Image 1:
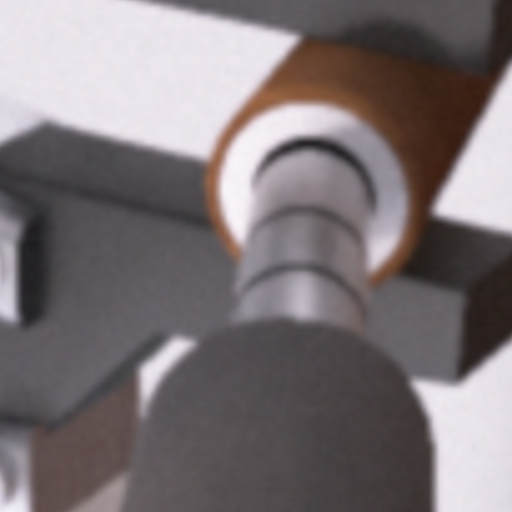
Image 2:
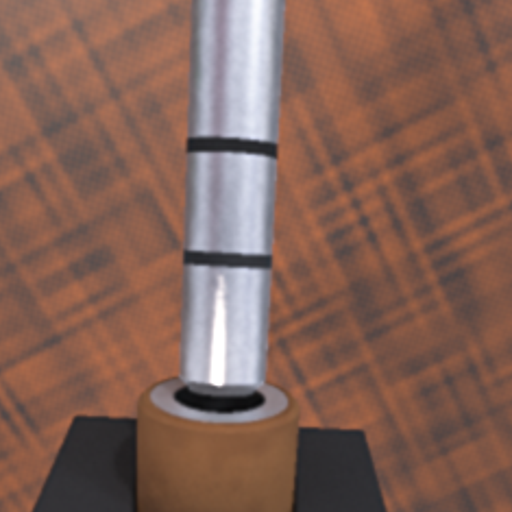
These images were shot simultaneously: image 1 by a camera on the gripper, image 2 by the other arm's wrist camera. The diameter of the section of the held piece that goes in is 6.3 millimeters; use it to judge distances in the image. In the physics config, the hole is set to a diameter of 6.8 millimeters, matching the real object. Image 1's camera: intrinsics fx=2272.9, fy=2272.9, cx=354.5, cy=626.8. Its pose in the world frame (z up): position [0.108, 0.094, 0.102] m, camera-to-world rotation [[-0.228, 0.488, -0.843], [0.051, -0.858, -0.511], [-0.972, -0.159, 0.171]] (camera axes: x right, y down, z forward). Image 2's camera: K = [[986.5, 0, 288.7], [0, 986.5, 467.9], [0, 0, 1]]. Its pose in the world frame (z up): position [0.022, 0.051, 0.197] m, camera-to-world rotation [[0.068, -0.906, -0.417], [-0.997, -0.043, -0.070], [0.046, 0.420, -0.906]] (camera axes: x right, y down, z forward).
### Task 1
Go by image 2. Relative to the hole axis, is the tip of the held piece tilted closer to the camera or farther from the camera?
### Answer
closer
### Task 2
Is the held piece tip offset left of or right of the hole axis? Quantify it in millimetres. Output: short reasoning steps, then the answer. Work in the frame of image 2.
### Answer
Tip at (222, 391), hole at (219, 397)
Gap along the axis ≈ 0.5 mm
Pushed straight in, it lands at (221, 397)
Its miss has a component of 2.2 px right
Scale that way ≈ 13.6 px/mm
Offset = 2.2 / 13.6 = 0.2 mm
Answer: right, 0.2 mm
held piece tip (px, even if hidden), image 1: (310, 203)
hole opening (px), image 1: (313, 197)
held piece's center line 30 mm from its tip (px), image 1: (286, 455)
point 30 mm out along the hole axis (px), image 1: (152, 434)
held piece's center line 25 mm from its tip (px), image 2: (237, 26)
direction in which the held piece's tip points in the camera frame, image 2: [-0.06, 0.97, 0.22]
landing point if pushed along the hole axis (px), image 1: (313, 200)
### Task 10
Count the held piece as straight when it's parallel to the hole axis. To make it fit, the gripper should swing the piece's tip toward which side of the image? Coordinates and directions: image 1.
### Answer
Right
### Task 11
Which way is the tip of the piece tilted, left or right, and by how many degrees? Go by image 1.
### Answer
Left, 11 degrees
